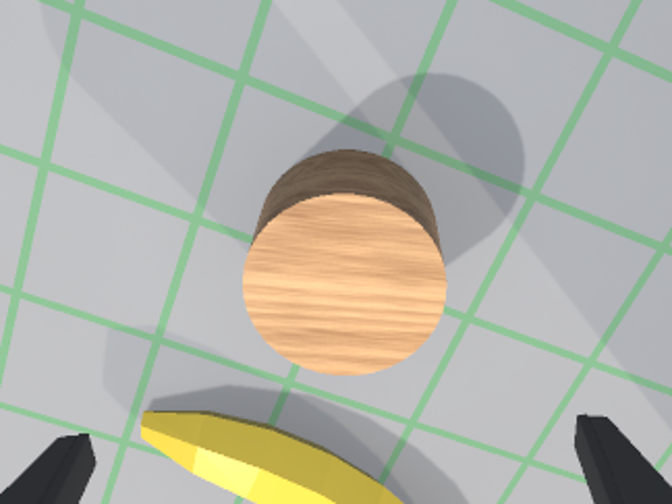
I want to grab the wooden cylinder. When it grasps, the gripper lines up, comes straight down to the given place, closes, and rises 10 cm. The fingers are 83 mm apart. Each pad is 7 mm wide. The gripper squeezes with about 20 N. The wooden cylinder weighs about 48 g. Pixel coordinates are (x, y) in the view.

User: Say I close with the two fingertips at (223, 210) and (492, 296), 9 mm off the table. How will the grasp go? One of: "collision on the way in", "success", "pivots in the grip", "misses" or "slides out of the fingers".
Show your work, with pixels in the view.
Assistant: Way in: clear.
The fingers overlap it by 26 mm from their tips.
Width at the pads: 53 mm
Once gripped, the pads press on it head-on.
Weight: about 48 g
Center of mass: (346, 261), 0 mm horizontally from the middle of where it's gripped
The pads can hold that.
Answer: success
